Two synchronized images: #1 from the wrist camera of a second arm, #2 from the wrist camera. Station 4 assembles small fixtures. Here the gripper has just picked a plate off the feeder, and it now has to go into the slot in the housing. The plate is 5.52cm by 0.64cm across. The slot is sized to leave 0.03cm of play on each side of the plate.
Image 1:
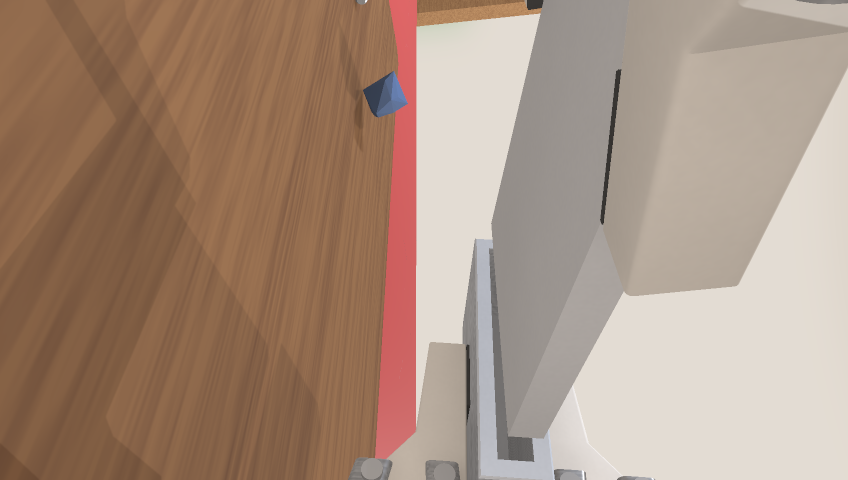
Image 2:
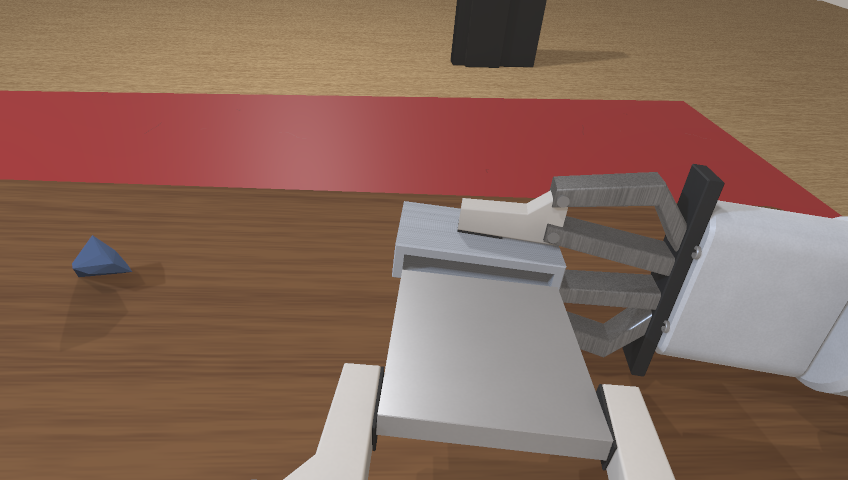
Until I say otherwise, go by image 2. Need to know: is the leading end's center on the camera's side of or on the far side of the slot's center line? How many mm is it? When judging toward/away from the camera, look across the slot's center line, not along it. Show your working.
Image 2: leading end at x=478, y=285, slot at x=477, y=272
Image 1: leading end at x=512, y=313, slot at x=507, y=337
Let g be the gap along the axis, d the offset away from image 2's camera, and s the offset to the right in image 2
s ≈ -0.1 mm
In image 2 it looks 4.8 mm out along the axis: 0.52 g + 0.86 d = 4.8
In image 1 it looks 5.2 mm out along the axis: 0.59 g - 0.38 d - 0.71 s = 5.2
Solving: g = 8.8 mm, d = 0.2 mm
So: Far side, 0.2 mm
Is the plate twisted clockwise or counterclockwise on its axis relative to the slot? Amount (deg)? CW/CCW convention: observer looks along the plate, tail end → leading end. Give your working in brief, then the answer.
Across its leading end, its midline runs from x=401, y=277 to x=555, y=294
Matched to the slot, that would run from x=401, y=275 to x=555, y=296
So it's rolled about 1° counterclockwise
So: Counterclockwise, 1°
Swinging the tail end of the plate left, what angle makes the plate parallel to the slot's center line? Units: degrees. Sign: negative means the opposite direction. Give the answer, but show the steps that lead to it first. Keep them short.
Leading end at x=478, y=285
50 mm back along its center line: x=487, y=377
If it were straight, that would be at x=486, y=384
The difference has a component of 1.6 px right
At about 3.69 px/mm, that's 1.6 / 3.69 = 0.4 mm
Its tail end leans asin(0.4 / 50) = 0° that way
So: 0
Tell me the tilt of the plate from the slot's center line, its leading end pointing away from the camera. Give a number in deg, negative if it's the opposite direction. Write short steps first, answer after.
If it were straight, the plate would be seen about 33° from end-on
It's seen about 30° from end-on
Its tail end leans 33 - 30 = 3° towards the camera, so its leading end points away from the camera
So: 3
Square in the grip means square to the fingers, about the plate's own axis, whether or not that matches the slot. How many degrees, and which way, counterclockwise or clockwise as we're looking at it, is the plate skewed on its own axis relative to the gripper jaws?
2 degrees clockwise
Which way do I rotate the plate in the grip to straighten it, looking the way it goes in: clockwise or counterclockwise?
counterclockwise
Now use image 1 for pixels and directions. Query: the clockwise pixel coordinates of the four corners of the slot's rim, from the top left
x=489, y=248, x=515, y=249, x=534, y=461, x=497, y=459
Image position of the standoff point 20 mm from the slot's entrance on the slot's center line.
x=522, y=280
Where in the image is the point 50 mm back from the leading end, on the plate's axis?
x=579, y=110
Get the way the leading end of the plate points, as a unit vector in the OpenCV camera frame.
[-0.08, 0.70, 0.71]
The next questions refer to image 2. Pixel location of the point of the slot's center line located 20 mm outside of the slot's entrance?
x=480, y=303
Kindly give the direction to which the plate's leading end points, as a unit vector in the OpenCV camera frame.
[0.04, -0.42, 0.91]
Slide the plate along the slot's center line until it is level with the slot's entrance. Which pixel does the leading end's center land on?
x=477, y=272
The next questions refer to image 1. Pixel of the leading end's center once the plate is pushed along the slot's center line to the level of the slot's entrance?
x=506, y=337
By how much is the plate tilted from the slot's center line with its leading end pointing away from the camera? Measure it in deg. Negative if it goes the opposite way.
-1
